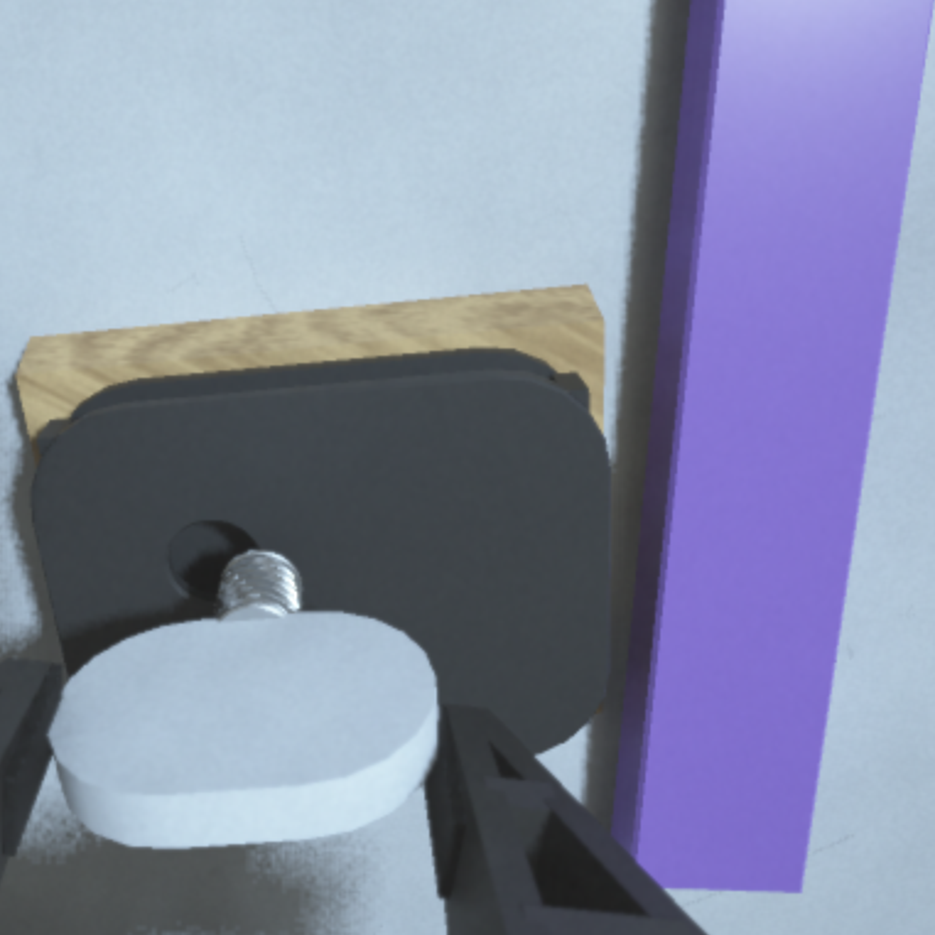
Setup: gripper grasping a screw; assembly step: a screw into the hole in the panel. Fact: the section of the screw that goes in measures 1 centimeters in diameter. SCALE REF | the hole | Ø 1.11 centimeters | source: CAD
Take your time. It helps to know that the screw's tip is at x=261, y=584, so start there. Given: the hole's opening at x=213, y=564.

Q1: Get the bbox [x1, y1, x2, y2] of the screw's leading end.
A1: [221, 549, 301, 619]
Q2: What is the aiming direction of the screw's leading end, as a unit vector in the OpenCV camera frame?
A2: [0.02, -0.35, 0.94]
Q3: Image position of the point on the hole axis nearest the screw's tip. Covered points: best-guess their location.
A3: x=211, y=575
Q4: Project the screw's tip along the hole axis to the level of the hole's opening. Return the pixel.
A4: x=262, y=572
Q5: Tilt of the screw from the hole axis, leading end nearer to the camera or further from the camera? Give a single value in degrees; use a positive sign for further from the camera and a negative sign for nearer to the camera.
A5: 0
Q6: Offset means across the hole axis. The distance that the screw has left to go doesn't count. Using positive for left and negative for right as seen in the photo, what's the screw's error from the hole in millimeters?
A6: -6 mm
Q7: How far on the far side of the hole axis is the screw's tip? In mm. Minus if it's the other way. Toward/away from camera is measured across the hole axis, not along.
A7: 0
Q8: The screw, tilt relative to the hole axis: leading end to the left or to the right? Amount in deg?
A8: 0°
